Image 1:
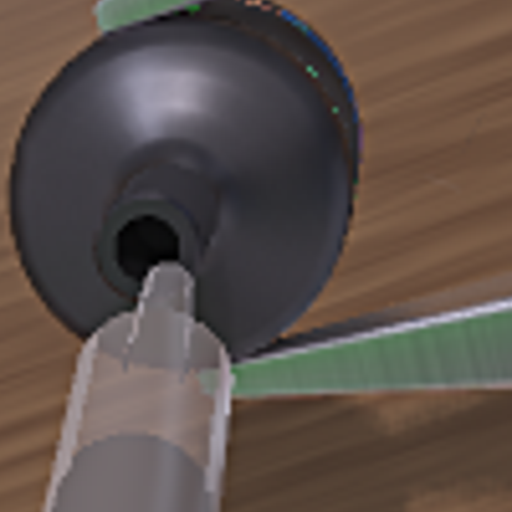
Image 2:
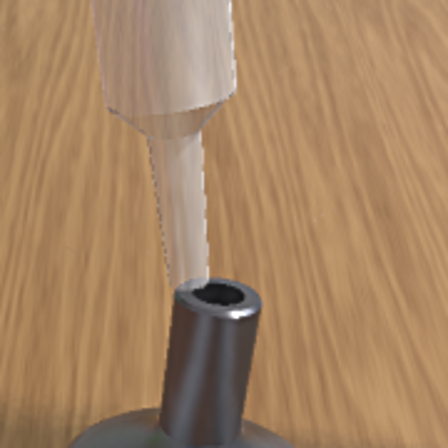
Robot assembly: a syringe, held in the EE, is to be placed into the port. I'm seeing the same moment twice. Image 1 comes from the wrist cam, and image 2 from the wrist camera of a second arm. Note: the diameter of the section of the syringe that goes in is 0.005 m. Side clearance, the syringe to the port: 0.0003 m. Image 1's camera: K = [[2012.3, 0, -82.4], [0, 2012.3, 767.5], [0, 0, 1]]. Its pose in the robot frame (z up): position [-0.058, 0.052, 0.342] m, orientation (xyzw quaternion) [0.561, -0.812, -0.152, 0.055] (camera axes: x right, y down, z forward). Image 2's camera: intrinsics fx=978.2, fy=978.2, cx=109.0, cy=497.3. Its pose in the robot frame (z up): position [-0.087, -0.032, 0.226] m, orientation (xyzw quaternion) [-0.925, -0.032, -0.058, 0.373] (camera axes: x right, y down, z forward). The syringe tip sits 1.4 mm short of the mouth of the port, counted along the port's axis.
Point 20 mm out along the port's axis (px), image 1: (115, 301)
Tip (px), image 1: (168, 286)
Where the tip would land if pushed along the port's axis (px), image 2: (187, 295)
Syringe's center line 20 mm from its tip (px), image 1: (150, 396)
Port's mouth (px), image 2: (218, 293)

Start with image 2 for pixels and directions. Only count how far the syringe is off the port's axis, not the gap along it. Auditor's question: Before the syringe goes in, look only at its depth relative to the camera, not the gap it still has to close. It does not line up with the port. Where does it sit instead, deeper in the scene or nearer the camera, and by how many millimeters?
Nearer the camera, 1.4 mm
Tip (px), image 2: (189, 282)
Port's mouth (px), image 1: (147, 249)
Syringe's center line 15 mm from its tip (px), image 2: (173, 125)
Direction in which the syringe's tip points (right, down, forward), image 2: [0.14, 0.82, 0.56]
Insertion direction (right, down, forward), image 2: [-0.07, 0.81, 0.59]
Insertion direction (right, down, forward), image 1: [0.22, -0.42, 0.88]
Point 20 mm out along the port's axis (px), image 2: (248, 83)

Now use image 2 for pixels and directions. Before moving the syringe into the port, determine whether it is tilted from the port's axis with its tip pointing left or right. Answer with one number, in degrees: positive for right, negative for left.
12

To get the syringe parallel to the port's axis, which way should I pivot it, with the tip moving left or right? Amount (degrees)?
12° left
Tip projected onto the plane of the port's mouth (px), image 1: (170, 282)

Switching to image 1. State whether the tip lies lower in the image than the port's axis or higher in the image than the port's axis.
Lower

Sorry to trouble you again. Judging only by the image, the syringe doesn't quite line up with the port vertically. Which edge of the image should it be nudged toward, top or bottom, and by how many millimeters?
Top, 2.6 mm
